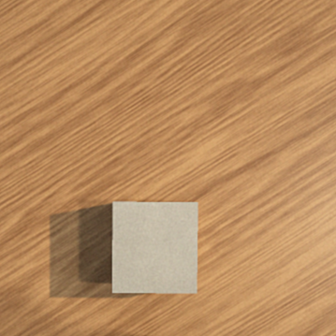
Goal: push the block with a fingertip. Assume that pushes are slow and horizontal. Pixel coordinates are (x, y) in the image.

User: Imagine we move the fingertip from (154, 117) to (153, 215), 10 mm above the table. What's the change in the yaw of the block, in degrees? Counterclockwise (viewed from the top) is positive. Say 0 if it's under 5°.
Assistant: 0
